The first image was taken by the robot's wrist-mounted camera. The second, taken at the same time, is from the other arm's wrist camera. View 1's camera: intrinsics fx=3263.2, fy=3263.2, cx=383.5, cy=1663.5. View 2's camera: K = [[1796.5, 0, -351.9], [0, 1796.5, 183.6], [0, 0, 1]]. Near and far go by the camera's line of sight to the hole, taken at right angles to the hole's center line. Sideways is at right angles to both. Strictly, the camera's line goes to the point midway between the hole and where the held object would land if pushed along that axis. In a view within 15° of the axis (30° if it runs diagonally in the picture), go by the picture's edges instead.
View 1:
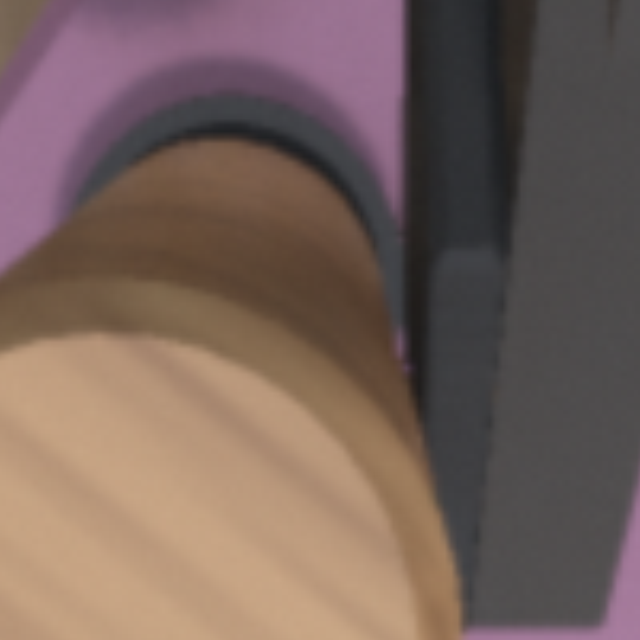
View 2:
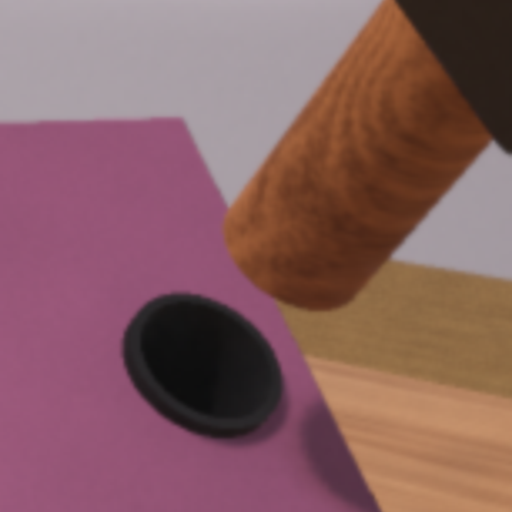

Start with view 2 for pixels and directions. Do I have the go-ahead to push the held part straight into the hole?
Yes. It's lined up and straight, so push it straight in.

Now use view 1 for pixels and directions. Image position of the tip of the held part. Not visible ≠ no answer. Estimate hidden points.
(222, 320)

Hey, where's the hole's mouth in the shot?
(232, 288)

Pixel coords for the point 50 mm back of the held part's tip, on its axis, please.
(188, 427)

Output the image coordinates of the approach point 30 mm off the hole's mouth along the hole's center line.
(217, 333)

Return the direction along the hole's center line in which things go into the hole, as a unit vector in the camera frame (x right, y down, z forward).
[-0.02, -0.45, 0.89]

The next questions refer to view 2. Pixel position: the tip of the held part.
(288, 256)

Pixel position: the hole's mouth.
(206, 358)

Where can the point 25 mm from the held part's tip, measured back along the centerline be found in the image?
(401, 116)

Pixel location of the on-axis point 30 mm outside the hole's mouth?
(324, 212)

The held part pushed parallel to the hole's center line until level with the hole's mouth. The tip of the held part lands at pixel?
(206, 358)

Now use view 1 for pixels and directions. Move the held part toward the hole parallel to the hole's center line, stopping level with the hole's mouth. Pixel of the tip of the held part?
(232, 288)
